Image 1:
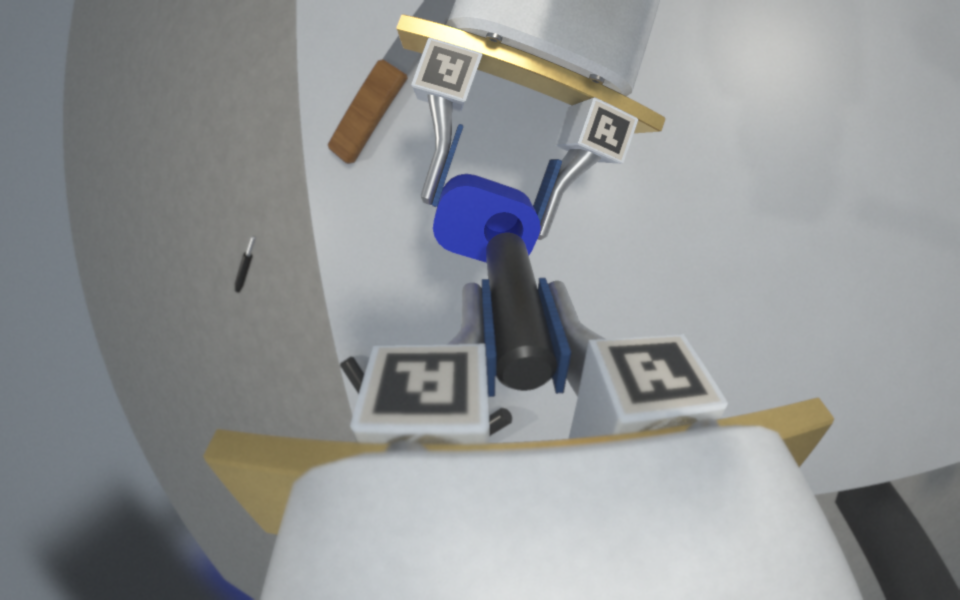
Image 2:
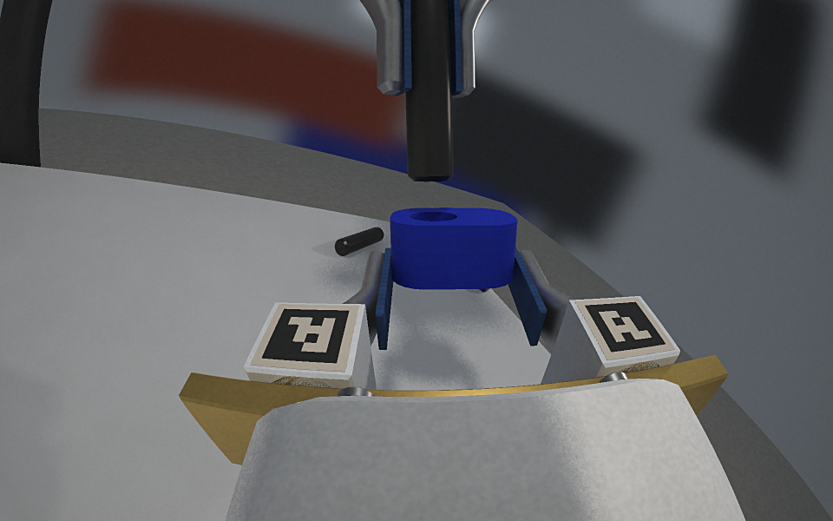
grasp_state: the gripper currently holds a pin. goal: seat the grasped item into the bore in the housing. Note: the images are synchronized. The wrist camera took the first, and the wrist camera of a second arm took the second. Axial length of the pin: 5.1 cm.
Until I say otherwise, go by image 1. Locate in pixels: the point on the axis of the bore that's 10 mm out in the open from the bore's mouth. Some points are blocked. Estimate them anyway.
(506, 243)
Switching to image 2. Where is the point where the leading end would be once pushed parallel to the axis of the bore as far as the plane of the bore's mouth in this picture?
(430, 214)
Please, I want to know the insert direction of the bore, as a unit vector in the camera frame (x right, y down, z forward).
[0.01, 0.95, 0.32]
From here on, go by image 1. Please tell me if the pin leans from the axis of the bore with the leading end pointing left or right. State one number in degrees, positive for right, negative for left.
0
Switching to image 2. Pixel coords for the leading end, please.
(430, 180)
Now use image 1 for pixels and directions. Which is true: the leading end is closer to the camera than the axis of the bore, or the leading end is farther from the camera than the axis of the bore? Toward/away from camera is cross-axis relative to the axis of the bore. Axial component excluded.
Farther
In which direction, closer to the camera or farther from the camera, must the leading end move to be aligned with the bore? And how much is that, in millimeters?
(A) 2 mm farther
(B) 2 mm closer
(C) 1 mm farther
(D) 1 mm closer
B
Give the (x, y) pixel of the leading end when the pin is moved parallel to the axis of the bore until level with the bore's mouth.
(503, 237)
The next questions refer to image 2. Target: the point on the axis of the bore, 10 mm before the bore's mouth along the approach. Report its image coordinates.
(433, 177)
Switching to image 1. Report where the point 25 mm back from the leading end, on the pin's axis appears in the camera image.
(514, 296)
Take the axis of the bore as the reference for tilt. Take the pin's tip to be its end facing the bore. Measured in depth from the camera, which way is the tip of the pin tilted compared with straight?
Toward the camera
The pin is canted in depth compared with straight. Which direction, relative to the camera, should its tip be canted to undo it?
Away from the camera
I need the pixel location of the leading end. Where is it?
(505, 249)
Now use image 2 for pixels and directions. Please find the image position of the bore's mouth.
(433, 216)
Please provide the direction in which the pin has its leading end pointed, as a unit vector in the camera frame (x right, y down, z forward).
[0.03, 0.96, 0.28]
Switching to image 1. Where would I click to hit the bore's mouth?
(503, 230)
